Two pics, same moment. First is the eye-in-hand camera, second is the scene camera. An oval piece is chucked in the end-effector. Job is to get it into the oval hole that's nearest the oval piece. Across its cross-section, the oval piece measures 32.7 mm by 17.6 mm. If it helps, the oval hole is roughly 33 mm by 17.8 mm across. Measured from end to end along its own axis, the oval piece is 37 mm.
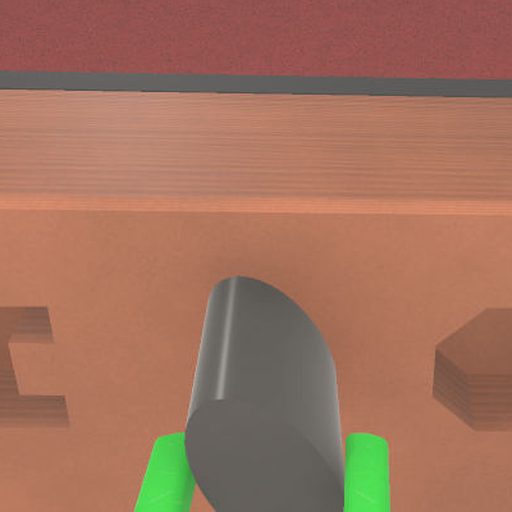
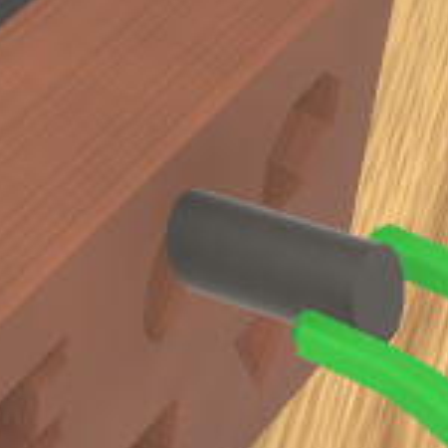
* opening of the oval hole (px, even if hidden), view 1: (249, 370)
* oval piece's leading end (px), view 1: (273, 347)
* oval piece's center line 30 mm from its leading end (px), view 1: (270, 452)
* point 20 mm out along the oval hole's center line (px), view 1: (236, 451)
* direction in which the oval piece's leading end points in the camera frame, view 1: [-0.11, -0.34, 0.93]
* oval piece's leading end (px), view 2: (197, 240)
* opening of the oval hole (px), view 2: (170, 277)
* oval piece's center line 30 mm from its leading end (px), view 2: (342, 286)
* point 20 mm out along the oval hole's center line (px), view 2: (260, 325)
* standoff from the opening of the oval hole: 2 mm
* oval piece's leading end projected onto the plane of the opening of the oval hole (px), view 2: (187, 235)
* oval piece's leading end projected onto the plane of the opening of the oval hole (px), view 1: (274, 339)
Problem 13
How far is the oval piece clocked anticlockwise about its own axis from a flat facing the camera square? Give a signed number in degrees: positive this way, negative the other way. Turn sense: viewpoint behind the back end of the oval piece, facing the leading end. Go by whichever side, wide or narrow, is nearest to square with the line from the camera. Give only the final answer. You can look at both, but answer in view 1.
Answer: +35
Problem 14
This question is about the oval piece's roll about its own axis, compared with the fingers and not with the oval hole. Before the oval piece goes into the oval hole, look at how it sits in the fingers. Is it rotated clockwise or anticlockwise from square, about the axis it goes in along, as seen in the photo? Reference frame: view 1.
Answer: It's rotated anticlockwise from square.
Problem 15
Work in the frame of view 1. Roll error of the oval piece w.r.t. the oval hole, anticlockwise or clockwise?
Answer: anticlockwise
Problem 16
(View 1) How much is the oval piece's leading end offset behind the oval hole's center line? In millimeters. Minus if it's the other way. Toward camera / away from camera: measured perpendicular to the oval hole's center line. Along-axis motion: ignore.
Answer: -8
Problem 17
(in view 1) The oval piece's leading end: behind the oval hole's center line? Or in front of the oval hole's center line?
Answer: in front
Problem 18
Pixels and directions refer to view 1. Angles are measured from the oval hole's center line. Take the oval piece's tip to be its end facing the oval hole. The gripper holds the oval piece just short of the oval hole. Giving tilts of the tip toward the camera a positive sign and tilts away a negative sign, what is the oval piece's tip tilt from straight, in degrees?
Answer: -10°
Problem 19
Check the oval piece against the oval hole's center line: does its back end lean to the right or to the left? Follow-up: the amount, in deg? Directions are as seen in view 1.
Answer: right, 3 degrees
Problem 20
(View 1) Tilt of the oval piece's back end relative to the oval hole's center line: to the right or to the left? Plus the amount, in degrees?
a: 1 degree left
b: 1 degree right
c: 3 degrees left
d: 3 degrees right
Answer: d
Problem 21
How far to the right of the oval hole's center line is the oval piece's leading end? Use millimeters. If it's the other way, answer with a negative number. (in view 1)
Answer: +4
